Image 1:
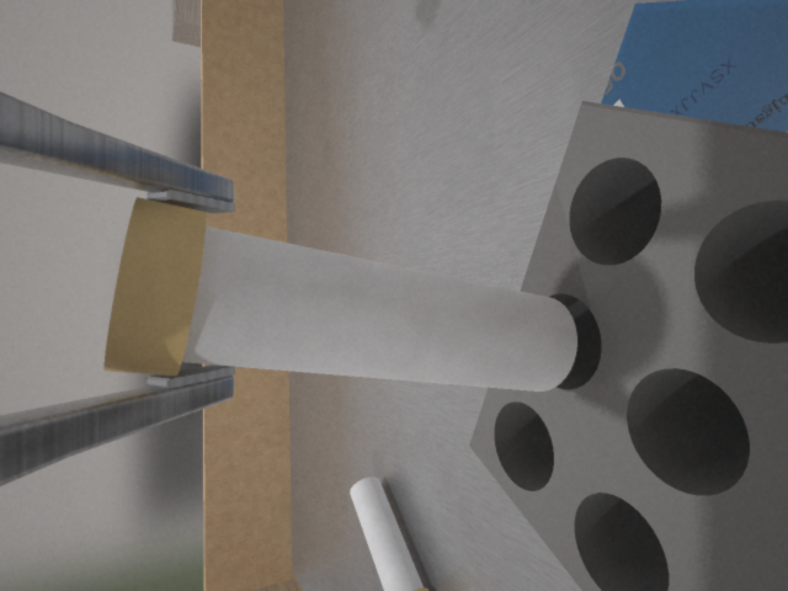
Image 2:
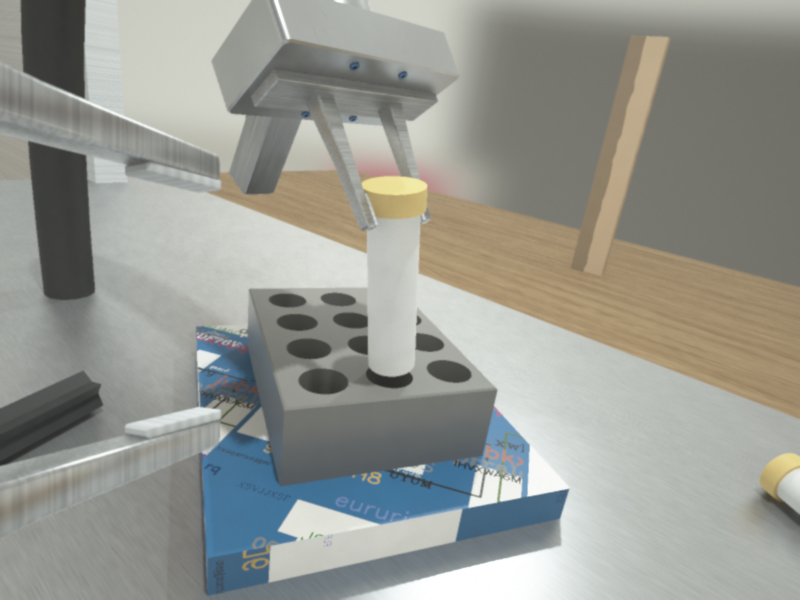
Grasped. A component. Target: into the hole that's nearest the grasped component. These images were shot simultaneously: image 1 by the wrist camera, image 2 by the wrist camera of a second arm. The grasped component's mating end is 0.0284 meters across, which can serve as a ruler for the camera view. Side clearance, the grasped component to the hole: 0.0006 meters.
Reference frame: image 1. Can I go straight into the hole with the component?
Not yet. Tilt the component's rear end 9° toward the bottom of the picture, pivoting on its tip. Then slide it straight in.

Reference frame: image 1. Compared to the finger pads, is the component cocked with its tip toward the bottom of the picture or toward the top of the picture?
Down
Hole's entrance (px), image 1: [561, 341]
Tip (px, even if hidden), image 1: [541, 343]
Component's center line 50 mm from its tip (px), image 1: [397, 322]
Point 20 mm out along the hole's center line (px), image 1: [511, 344]
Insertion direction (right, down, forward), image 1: [0.88, 0.00, 0.47]
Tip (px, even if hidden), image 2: [391, 363]
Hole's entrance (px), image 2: [389, 375]
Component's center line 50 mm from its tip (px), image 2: [392, 291]
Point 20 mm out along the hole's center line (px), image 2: [393, 346]
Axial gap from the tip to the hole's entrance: 8.2 mm
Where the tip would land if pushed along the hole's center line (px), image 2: [389, 375]
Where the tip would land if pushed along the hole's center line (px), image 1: [561, 342]
